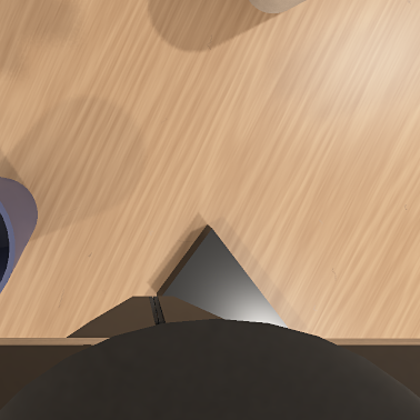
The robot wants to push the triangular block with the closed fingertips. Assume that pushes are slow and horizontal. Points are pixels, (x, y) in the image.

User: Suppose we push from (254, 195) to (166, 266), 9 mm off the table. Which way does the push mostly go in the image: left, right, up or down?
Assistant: left

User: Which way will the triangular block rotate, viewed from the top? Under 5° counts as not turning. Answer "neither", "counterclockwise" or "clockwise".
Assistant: counterclockwise
